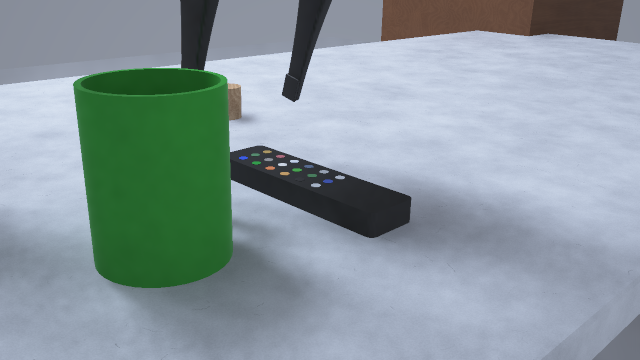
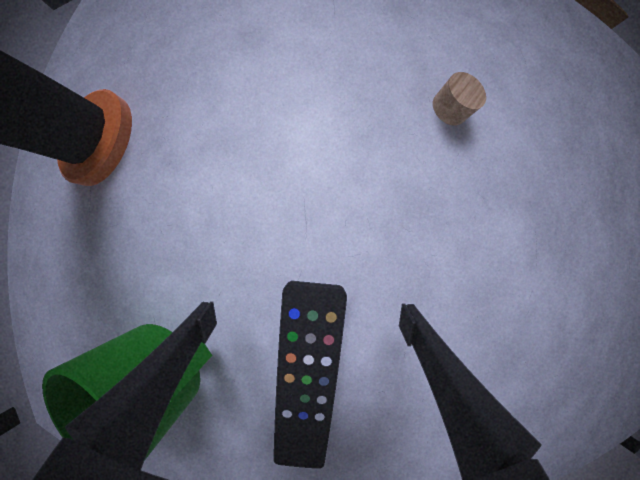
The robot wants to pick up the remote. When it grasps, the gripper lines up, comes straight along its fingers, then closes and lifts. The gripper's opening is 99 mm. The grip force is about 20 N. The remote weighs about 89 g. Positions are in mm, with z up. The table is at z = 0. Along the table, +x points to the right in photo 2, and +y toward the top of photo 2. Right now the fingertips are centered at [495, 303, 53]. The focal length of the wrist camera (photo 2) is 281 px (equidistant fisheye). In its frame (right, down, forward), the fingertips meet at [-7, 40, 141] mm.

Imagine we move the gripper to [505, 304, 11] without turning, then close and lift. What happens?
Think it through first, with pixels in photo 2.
Open fingertips: [251, 295] and [397, 296]
Their height above the table: 11 mm
Way in: clear.
The fingers overlap it by 8 mm from their tips.
Width at the pads: 43 mm
Once gripped, the pads press on it about 5° from head-on.
Weight: about 89 g
Center of mass: [305, 388]
The pads can hold that.
Answer: It's held firmly, and lifts cleanly.

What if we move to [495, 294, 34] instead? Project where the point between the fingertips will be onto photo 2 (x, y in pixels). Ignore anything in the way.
[308, 322]

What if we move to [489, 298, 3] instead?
[301, 303]

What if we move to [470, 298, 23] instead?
[269, 310]

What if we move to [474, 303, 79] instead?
[254, 331]
